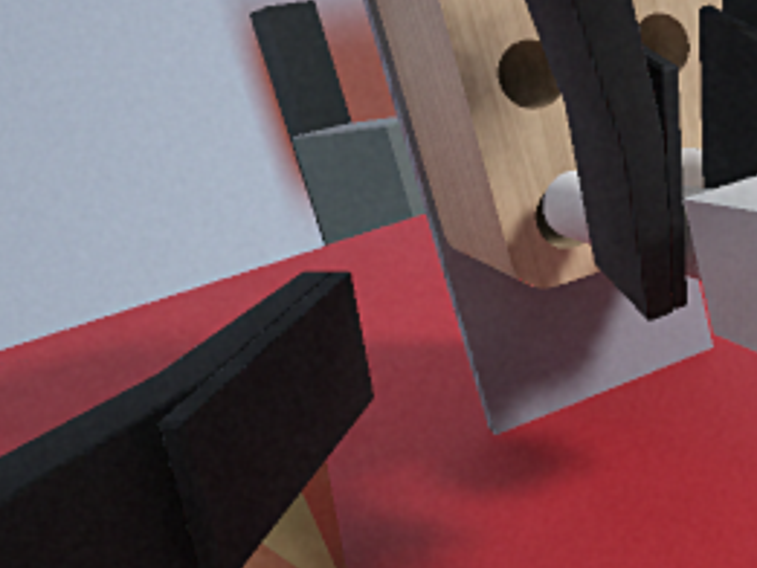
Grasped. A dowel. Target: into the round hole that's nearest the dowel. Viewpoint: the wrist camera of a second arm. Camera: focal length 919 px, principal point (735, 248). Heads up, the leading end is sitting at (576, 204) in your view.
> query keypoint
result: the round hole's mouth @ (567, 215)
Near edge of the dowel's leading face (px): (544, 196)
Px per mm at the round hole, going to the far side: 4.5
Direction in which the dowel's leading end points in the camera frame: [-0.50, -0.12, 0.86]
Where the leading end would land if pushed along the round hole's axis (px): (561, 201)
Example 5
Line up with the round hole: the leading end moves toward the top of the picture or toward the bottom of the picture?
Down
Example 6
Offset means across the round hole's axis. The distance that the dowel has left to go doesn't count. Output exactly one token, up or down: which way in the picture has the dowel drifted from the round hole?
up
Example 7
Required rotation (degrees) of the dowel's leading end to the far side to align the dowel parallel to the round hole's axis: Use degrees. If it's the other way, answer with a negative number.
0
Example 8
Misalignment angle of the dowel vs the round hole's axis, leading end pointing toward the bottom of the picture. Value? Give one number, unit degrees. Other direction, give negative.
0
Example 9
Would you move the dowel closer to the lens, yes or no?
No
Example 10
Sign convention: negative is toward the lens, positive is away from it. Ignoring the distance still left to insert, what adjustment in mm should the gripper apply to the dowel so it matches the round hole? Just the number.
2.0
